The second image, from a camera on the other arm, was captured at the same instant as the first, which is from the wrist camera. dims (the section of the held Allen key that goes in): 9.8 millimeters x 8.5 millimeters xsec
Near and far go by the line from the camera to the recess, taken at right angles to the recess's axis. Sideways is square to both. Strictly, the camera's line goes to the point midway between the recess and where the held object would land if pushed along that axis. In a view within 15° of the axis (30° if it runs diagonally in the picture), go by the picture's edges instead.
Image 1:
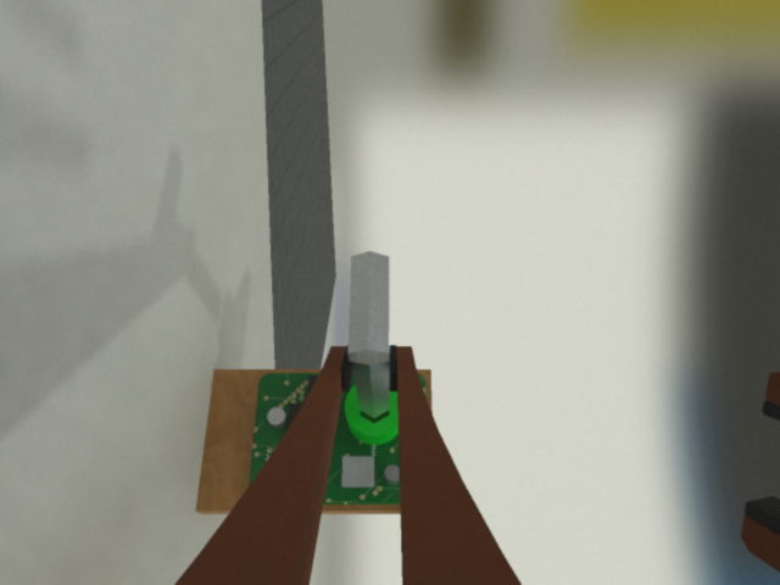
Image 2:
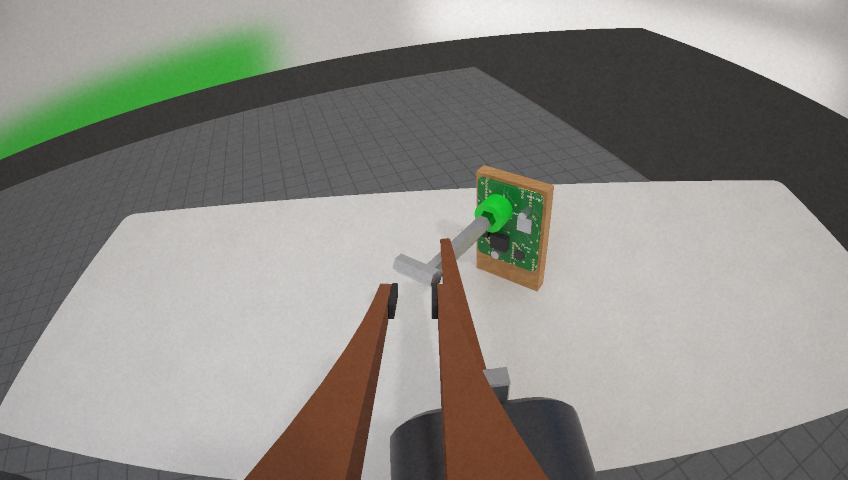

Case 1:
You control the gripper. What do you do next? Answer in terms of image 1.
It's lined up and straight, so push it straight in.
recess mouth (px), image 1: (374, 406)
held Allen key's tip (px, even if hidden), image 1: (374, 402)
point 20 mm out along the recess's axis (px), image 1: (372, 386)
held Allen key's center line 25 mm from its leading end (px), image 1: (372, 374)
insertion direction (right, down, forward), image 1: [0.00, 0.43, 0.90]
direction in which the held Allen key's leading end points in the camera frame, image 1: [0.00, 0.44, 0.90]
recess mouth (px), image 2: (488, 218)
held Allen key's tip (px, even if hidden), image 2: (483, 222)
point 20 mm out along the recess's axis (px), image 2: (468, 237)
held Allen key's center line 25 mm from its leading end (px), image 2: (458, 246)
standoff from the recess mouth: 4.7 mm
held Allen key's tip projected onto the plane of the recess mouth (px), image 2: (488, 218)
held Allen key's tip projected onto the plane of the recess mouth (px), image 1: (375, 406)
